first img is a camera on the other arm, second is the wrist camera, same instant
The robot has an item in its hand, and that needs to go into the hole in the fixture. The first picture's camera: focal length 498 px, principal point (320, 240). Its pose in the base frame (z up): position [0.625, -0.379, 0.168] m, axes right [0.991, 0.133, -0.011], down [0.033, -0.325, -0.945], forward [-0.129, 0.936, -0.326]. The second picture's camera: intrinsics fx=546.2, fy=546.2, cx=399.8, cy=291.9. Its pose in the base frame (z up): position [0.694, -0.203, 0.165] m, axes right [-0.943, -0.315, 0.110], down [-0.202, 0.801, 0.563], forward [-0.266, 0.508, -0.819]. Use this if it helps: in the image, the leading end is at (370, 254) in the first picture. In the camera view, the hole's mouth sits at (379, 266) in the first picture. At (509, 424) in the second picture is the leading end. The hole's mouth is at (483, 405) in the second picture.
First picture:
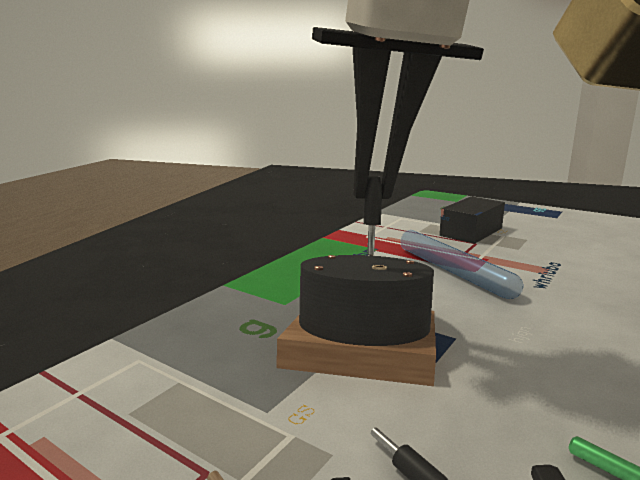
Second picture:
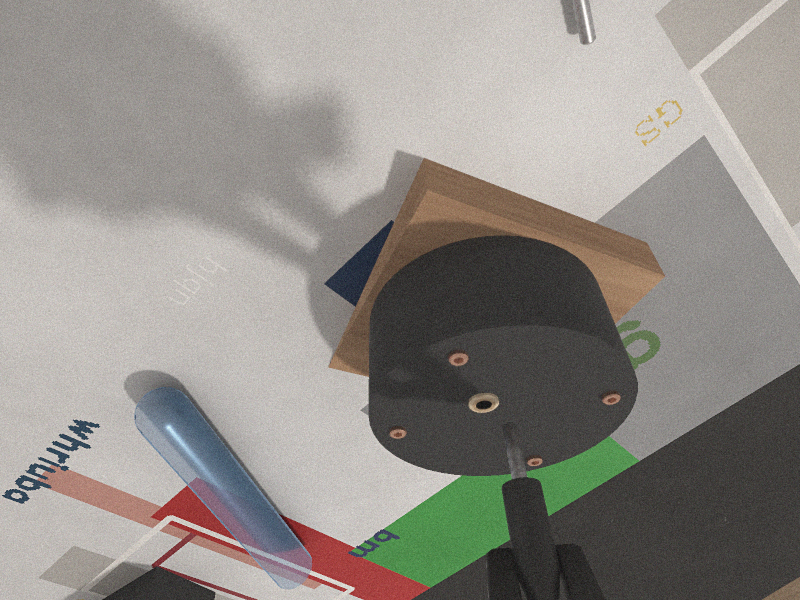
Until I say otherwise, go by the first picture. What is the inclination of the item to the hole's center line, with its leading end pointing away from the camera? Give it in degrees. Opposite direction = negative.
0
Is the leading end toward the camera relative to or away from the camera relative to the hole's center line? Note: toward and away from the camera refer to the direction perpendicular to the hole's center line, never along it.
toward
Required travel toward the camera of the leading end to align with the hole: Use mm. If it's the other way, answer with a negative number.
-2.5
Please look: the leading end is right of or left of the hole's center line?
left
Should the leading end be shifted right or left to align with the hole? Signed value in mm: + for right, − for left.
+5.5
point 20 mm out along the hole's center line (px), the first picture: (381, 232)
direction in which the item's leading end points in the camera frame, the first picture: [-0.03, 0.99, 0.13]
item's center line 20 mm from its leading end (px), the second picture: (522, 493)
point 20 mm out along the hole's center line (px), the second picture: (494, 469)
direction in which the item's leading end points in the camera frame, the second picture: [-0.03, -0.71, 0.70]
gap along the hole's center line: 7.0 mm
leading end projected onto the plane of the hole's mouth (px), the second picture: (504, 403)
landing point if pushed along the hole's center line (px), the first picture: (370, 266)
